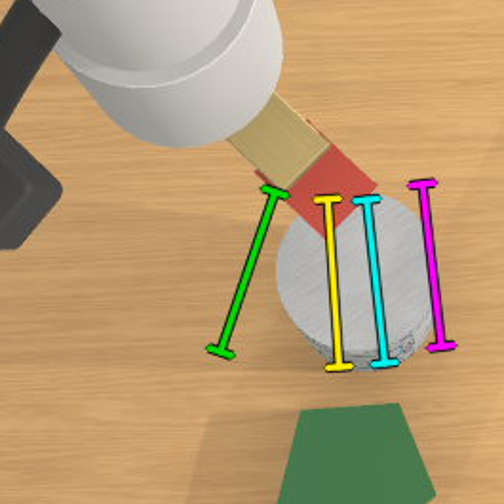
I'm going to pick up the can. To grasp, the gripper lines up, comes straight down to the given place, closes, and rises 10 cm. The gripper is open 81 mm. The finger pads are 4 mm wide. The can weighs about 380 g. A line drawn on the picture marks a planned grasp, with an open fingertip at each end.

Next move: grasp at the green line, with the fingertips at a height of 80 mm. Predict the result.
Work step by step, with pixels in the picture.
Open fingertips: (220, 351) and (275, 192)
Way in: clear.
Between the pads: nothing. They close 13 mm to the side of it.
Answer: The fingers miss it, and close on air.
